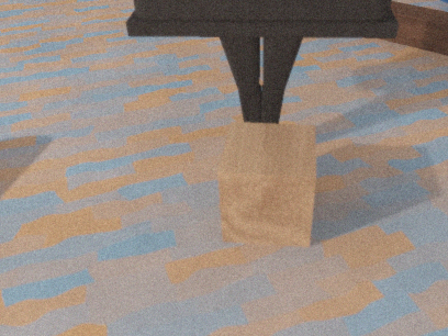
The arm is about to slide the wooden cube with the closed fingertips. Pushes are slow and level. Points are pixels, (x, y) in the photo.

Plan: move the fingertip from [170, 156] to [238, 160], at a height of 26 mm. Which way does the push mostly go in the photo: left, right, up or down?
right

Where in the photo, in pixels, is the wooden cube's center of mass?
[269, 183]

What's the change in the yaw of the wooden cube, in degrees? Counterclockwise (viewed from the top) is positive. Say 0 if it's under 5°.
0
